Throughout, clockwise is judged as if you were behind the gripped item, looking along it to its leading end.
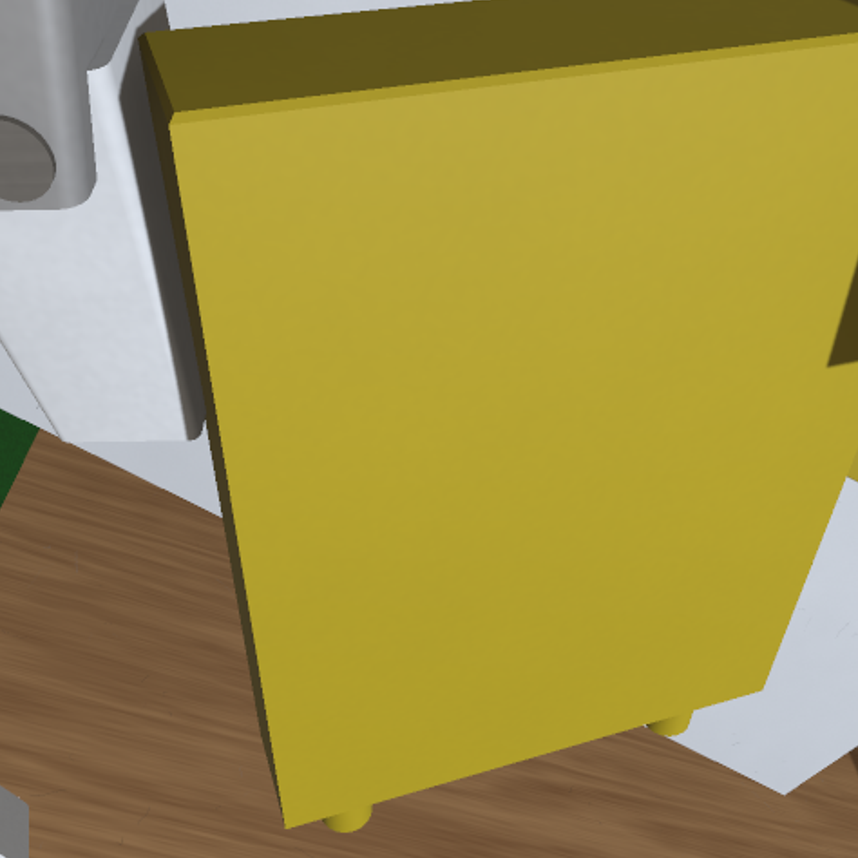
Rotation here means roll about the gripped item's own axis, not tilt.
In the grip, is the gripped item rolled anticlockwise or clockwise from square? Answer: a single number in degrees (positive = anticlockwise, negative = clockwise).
19
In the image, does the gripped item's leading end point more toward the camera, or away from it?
Away
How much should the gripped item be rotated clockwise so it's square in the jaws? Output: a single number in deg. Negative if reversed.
19
